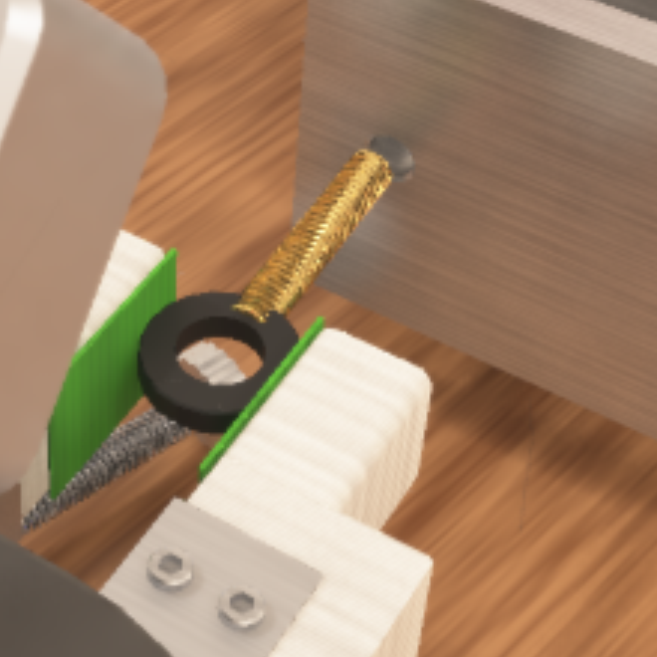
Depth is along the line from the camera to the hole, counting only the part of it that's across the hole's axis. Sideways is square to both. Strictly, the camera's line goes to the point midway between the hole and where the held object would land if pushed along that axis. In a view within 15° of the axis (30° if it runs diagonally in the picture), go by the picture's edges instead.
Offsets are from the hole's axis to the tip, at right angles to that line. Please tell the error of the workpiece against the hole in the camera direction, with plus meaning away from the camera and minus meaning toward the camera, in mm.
+2.0 mm

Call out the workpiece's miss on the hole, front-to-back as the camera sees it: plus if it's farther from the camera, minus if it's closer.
+2.0 mm

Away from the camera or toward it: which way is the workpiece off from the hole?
away

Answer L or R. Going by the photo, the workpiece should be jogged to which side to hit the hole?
R
